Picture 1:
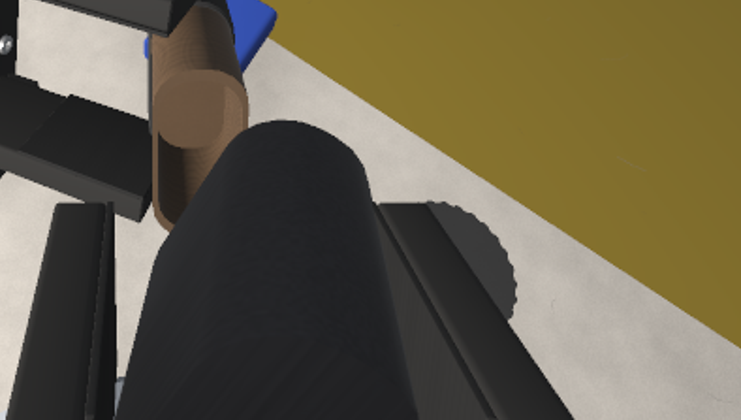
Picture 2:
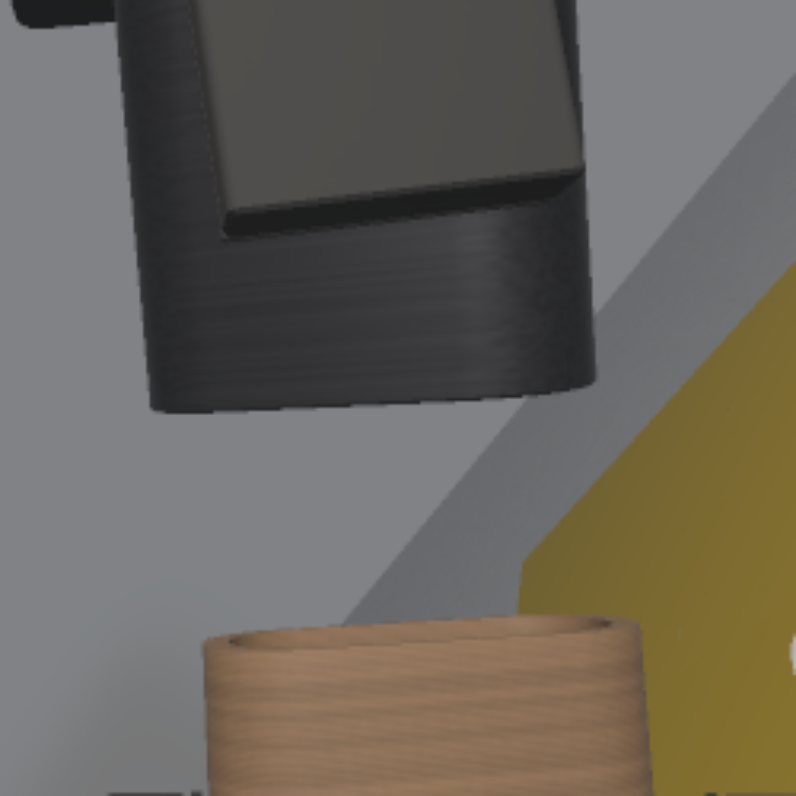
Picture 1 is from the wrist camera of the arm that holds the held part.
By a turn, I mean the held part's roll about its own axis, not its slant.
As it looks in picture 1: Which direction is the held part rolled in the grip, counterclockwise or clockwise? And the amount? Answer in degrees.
26.7° clockwise
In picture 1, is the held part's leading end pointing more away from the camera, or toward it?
away
